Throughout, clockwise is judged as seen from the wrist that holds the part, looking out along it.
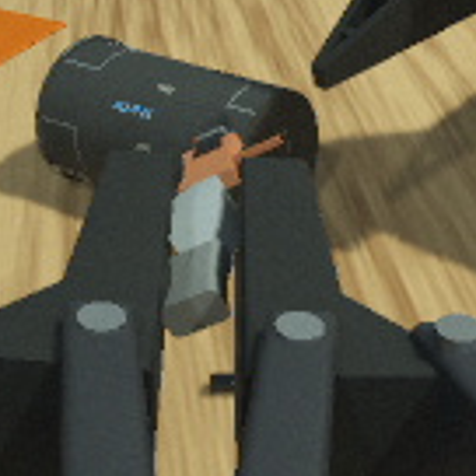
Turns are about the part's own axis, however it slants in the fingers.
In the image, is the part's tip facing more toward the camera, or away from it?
away

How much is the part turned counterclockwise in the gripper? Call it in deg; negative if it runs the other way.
+30

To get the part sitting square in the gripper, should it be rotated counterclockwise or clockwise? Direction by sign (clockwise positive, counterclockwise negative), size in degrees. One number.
+30
